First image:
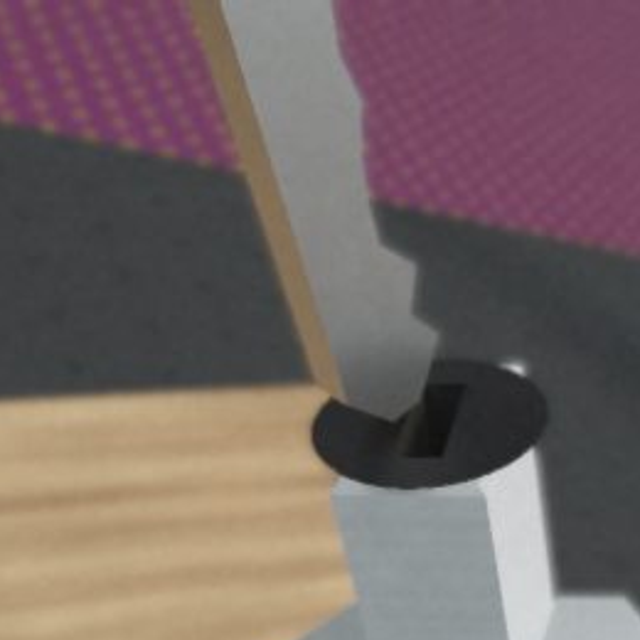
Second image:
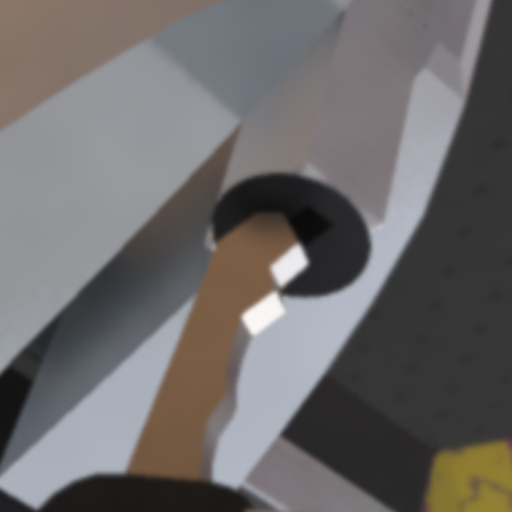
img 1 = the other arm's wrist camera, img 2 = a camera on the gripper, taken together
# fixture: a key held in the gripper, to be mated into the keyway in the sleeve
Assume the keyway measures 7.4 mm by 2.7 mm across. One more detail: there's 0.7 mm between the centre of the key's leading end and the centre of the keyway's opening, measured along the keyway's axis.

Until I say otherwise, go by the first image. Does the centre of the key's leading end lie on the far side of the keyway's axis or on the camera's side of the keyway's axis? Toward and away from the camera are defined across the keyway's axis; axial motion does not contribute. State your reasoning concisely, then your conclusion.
The first image: tip at (392, 402), keyway at (430, 420)
The second image: tip at (274, 223), keyway at (291, 238)
Let g be the gap along the axis, d the offset away from the first image's camera, and s the offset to the right in the first image
s ≈ -1.9 mm
In the first image it looks 1.2 mm out along the axis: 0.85 g + 0.53 d + 0.01 s = 1.2
In the second image it looks -0.7 mm out along the axis: 0.69 g - 0.71 d + 0.14 s = -0.7
Solving: g = 0.7 mm, d = 1.2 mm
Answer: Far side

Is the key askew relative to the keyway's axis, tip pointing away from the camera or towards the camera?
Away

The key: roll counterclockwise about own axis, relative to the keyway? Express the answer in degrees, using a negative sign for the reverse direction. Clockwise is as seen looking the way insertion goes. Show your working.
Across its tip, its midline runs from (378, 413) to (405, 392)
Matched to the keyway, that would run from (388, 415) to (395, 389)
So it's rolled about 34° clockwise
Answer: -34

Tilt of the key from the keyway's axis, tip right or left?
Right
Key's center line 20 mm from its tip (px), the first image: (293, 55)
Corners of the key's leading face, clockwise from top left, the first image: (363, 405), (390, 383), (420, 400), (393, 421)
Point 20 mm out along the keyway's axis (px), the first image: (359, 39)
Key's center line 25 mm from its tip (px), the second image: (171, 488)
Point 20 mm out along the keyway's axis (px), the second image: (241, 426)
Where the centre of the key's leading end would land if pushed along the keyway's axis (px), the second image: (275, 217)
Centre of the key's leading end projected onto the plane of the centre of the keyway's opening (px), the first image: (394, 413)
